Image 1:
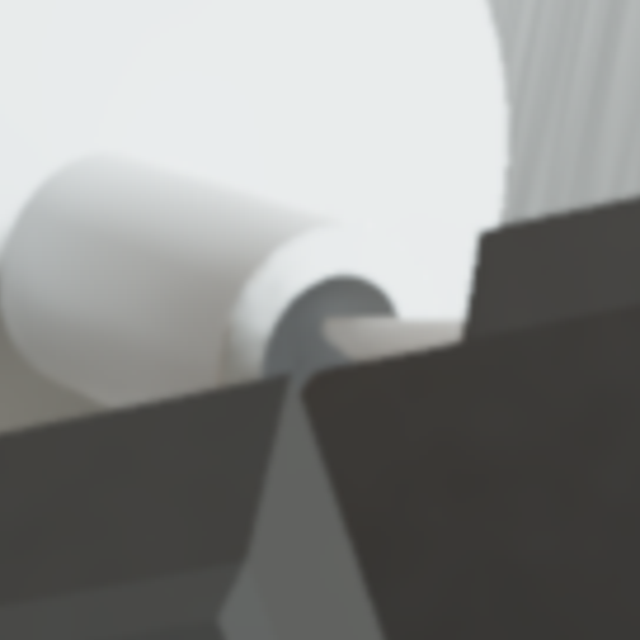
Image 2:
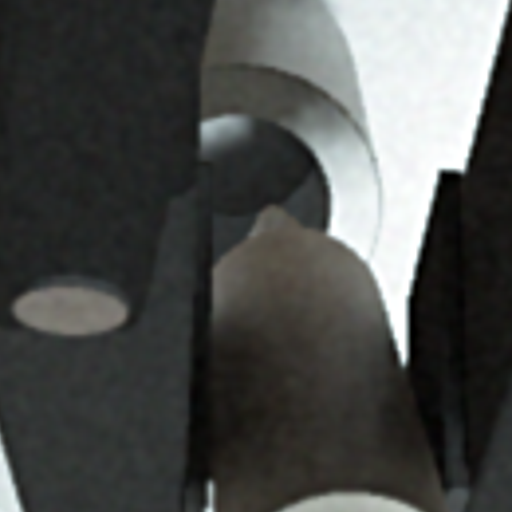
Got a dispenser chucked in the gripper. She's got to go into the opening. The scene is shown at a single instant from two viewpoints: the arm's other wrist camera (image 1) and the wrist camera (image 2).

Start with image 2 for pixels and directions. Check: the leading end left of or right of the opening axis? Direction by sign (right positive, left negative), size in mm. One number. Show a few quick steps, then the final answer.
Leading end at (273, 218), opening at (237, 208)
Gap along the axis ≈ 0.2 mm
Pushed straight in, it lands at (273, 217)
Its miss has a component of 34.9 px right
Scale that way ≈ 13.54 px/mm
Offset = 34.9 / 13.54 = 2.6 mm
So: 2.6
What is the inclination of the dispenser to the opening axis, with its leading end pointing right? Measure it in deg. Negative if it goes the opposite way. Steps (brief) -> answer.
Leading end at (273, 218)
50 mm back along its center line: (324, 494)
If it were straight, that would be at (293, 493)
The difference has a component of 31.2 px right
At about 18.48 px/mm, that's 31.2 / 18.48 = 1.7 mm
Its back end leans asin(1.7 / 50) = 2° that way, so its leading end points left
So: -2
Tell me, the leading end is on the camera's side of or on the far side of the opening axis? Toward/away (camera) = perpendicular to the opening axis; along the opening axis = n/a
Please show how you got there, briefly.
Image 2: leading end at (273, 218), opening at (237, 208)
Image 1: leading end at (332, 328), opening at (334, 360)
Let g be the gap along the axis, d the offset away from image 2's camera, and s the offset to the right in image 2
s ≈ 2.6 mm
In image 2 it looks 0.8 mm out along the axis: 0.29 g + 0.96 d - 0.02 s = 0.8
In image 1 it looks -1.0 mm out along the axis: 0.64 g + 0.48 d - 0.6 s = -1.0
Solving: g = 0.3 mm, d = 0.8 mm
So: far side
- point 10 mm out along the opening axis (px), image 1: (413, 391)
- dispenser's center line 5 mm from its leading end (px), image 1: (370, 341)
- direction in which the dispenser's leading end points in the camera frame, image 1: [-0.61, -0.22, 0.76]
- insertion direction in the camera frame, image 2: [0.02, -0.38, 0.92]
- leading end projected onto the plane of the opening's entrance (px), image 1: (331, 328)
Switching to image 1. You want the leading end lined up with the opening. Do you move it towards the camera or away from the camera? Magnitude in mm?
away, 1.5 mm
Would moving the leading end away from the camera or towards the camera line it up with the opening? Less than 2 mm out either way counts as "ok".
ok
